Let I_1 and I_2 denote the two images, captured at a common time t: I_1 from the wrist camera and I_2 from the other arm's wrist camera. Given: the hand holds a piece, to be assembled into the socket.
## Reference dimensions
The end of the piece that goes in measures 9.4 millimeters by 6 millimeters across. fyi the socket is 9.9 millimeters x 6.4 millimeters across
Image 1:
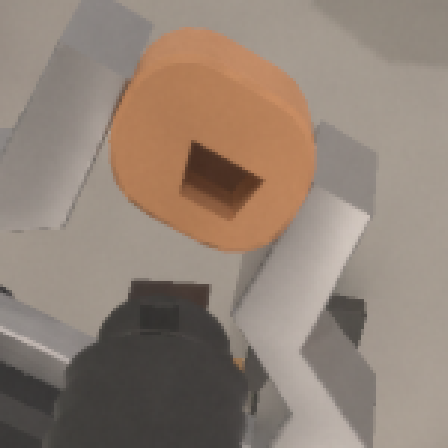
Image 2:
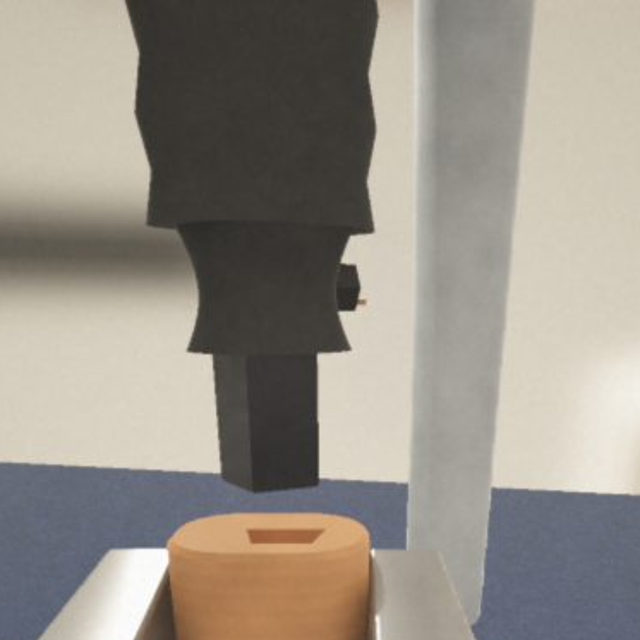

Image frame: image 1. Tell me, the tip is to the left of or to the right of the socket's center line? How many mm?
left, 3 mm
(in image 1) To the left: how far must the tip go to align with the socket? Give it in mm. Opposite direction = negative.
-3
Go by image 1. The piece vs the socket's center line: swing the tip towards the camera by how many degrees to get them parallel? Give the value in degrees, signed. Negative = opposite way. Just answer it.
-2
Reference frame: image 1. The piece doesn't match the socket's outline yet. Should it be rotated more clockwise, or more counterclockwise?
It should be rotated more clockwise.
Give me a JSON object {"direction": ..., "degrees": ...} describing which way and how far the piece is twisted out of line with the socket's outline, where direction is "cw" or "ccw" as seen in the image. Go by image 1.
{"direction": "ccw", "degrees": 25}
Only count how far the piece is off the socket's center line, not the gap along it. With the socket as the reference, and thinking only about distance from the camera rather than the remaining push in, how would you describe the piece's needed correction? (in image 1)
Closer to the camera
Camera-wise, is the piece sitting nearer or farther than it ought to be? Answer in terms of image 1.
farther
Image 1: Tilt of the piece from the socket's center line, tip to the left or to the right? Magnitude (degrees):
right, 1 degree
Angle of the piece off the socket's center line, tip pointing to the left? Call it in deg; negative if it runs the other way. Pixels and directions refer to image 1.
-1
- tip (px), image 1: (171, 304)
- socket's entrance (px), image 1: (216, 184)
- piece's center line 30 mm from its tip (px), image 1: (149, 424)
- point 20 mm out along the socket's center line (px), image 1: (210, 238)
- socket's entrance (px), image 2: (283, 536)
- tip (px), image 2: (276, 483)
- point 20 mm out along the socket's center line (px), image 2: (276, 358)
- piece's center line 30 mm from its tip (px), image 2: (261, 109)
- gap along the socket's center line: 9 mm
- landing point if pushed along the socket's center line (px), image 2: (280, 570)
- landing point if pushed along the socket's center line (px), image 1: (175, 278)
